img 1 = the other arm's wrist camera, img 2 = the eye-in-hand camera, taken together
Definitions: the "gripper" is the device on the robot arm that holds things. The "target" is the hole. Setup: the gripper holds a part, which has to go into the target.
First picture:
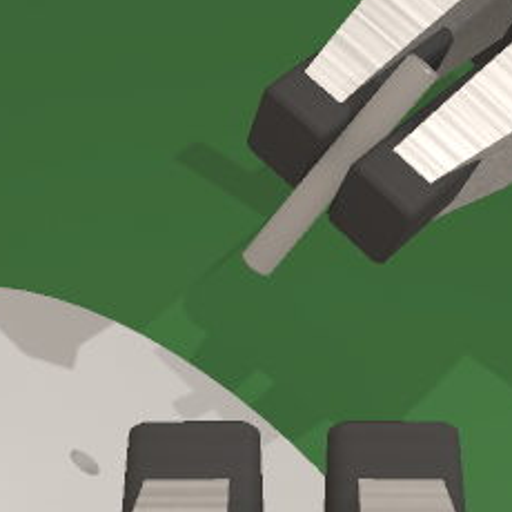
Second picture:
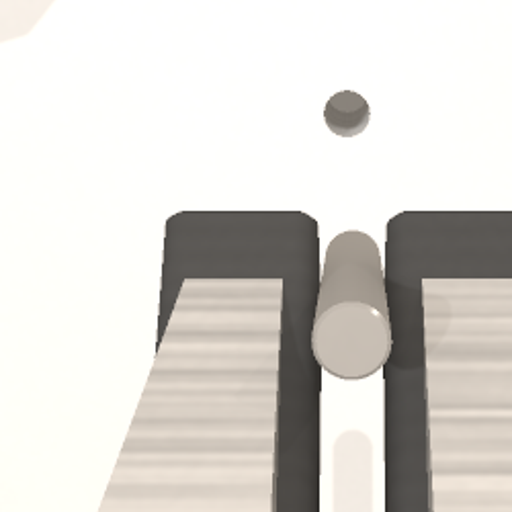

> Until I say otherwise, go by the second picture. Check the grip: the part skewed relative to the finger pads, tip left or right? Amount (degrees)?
0 degrees
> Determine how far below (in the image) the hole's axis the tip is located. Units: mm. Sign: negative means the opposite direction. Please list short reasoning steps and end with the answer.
Tip at (352, 257), hole at (347, 114)
Gap along the axis ≈ 31.8 mm
Pushed straight in, it lands at (352, 172)
Its miss has a component of 58.5 px down in the image
Scale that way ≈ 10.56 px/mm
Offset = 58.5 / 10.56 = 5.5 mm
=> 5.5
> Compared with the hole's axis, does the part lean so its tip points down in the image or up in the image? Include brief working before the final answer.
Tip at (352, 257)
30 mm back along its center line: (351, 337)
If it were straight, that would be at (353, 406)
The difference has a component of 66.9 px up in the image
At about 18.28 px/mm, that's 66.9 / 18.28 = 3.7 mm
Its tail end leans asin(3.7 / 30) = 7° that way, so its tip points down in the image
=> Down
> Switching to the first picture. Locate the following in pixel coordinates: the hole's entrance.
(84, 462)
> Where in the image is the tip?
(255, 264)
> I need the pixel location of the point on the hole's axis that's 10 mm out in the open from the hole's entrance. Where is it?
(131, 405)
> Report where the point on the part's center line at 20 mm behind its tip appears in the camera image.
(361, 138)
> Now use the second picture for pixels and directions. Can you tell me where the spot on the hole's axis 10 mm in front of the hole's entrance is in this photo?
(346, 131)
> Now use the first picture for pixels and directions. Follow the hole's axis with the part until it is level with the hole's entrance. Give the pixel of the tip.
(101, 450)
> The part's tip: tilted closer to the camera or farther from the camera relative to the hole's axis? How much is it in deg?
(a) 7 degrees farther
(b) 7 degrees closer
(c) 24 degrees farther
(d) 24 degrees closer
a
